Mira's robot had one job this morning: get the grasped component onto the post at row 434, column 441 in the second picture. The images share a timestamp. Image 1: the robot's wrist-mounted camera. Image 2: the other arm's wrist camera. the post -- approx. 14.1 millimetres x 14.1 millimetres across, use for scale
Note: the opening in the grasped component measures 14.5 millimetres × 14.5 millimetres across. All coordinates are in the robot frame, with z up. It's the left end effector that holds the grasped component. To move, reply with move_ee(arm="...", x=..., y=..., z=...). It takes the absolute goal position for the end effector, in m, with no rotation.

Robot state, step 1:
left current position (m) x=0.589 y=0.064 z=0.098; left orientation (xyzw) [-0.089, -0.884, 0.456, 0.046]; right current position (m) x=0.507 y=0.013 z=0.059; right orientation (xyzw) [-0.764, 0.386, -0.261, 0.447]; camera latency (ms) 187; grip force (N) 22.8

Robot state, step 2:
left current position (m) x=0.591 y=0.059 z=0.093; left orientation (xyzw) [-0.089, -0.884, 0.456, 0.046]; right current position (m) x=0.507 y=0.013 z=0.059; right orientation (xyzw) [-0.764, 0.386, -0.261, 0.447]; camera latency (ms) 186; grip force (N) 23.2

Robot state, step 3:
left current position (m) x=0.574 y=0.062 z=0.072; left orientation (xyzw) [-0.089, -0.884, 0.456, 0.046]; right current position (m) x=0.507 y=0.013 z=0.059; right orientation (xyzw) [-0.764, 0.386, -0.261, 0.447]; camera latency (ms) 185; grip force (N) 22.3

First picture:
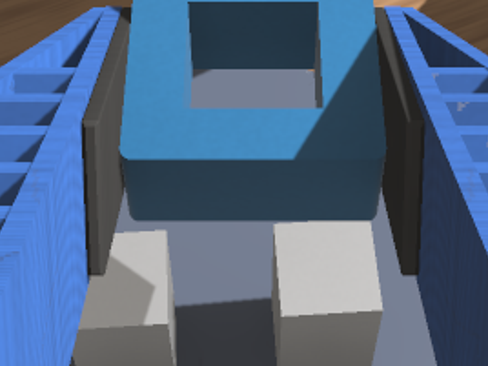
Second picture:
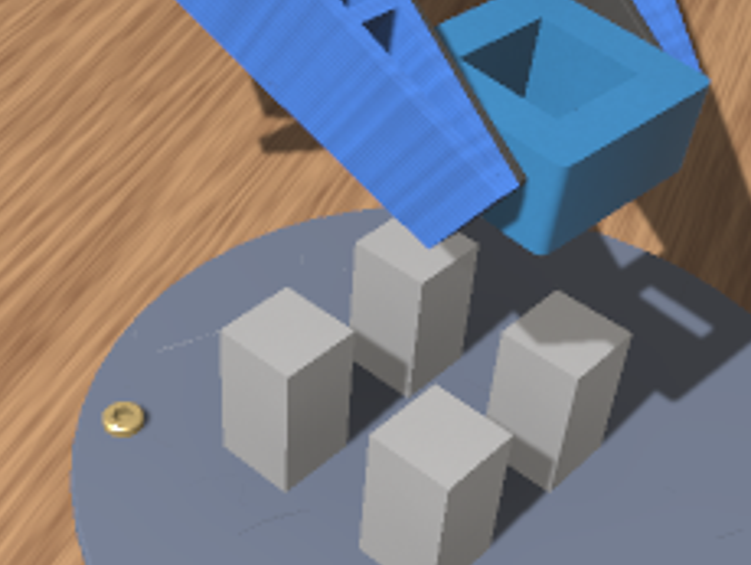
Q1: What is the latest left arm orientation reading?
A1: [-0.089, -0.884, 0.456, 0.046]
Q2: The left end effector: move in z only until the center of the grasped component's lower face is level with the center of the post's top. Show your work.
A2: Now at x=0.574 y=0.062 z=0.072
Move by x=0.000 y=0.000 z=-0.041
x: 0.574 + 0.000 = 0.574
y: 0.062 + 0.000 = 0.062
z: 0.072 - 0.041 = 0.031
Final answer: move_ee(arm="left", x=0.574, y=0.062, z=0.031)
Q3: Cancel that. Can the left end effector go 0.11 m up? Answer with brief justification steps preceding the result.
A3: Now at x=0.574 y=0.062 z=0.072
Move by x=0.000 y=0.000 z=0.110
x: 0.574 + 0.000 = 0.574
y: 0.062 + 0.000 = 0.062
z: 0.072 + 0.110 = 0.182
Final answer: move_ee(arm="left", x=0.574, y=0.062, z=0.182)
